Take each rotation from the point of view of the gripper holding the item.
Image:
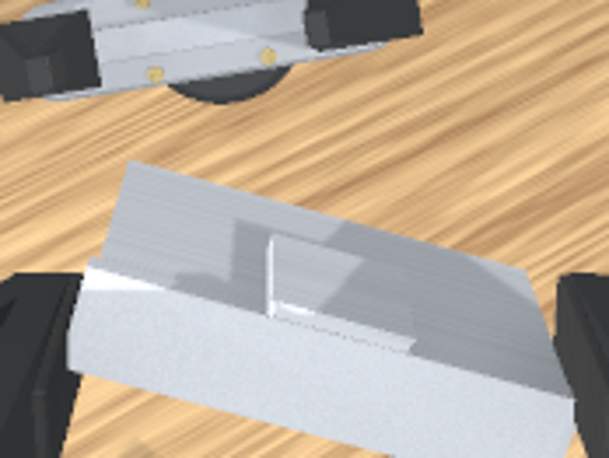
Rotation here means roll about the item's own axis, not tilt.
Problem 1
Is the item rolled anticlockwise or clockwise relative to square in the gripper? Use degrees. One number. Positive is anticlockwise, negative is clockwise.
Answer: -17

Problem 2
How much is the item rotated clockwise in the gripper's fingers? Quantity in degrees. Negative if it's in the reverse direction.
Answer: 17
